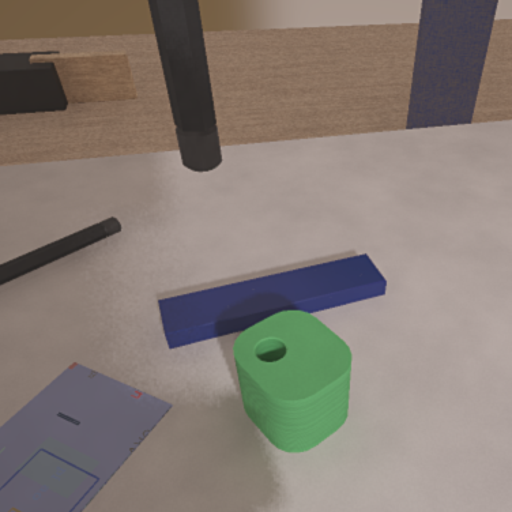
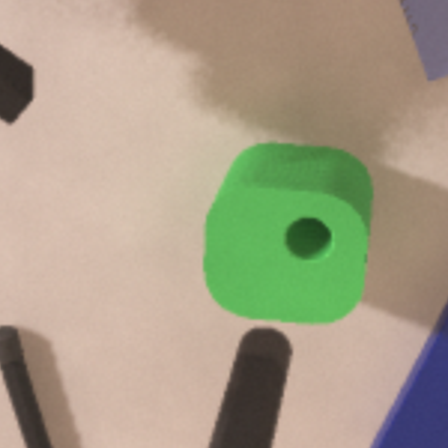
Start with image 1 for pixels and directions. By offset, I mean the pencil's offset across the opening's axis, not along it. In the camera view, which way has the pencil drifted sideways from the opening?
To the left
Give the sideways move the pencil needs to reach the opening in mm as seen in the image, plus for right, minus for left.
+11.7 mm
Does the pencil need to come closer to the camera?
No.
